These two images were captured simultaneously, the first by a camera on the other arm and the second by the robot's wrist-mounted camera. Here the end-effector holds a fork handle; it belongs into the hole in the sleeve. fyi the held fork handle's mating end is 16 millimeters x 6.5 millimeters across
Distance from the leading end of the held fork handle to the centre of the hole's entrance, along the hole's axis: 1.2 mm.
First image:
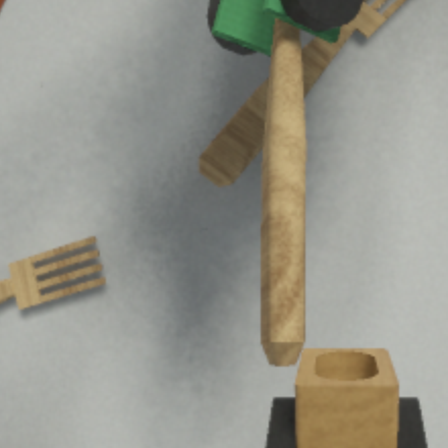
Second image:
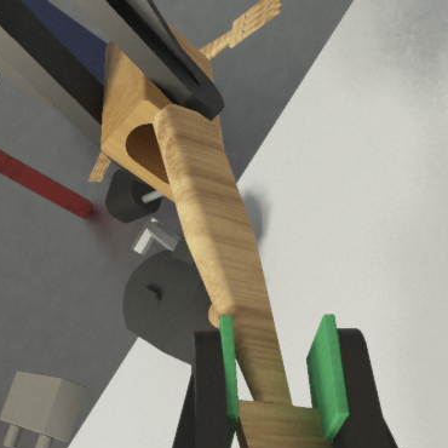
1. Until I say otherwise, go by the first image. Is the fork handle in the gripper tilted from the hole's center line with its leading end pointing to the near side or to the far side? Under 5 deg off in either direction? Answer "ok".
Near side

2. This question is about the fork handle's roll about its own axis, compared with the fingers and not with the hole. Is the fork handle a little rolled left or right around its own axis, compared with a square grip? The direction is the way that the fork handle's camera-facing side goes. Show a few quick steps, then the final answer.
Across its leading end, its midline runs from [270, 365] to [293, 365]
Square in the fingers, that would run from [272, 365] to [290, 364]
So it's rolled about 29° left
Answer: Left

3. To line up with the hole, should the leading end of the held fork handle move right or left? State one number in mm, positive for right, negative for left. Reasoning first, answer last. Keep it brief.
Leading end at [282, 365], hole at [346, 364]
Gap along the axis ≈ 1.2 mm
Pushed straight in, it lands at [282, 371]
Its miss has a component of 63.9 px left
Scale that way ≈ 5.6 px/mm
Offset = 63.9 / 5.6 = 11.4 mm
Answer: 11.4

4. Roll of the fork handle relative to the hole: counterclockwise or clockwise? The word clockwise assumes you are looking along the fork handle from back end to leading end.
Counterclockwise

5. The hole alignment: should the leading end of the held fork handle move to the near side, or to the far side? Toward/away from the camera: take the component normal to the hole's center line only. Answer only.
Far side

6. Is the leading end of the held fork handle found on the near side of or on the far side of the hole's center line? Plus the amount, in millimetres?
4.2 mm to the near side
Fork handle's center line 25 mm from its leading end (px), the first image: [282, 223]
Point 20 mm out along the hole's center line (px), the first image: [346, 255]
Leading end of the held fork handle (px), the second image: [181, 114]
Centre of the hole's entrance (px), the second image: [164, 156]
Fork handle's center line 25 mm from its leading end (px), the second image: [206, 192]
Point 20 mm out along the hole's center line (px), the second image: [166, 207]
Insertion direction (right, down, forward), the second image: [-0.02, -0.75, 0.66]
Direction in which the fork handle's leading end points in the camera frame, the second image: [-0.18, -0.82, 0.54]
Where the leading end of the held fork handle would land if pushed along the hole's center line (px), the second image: [181, 112]
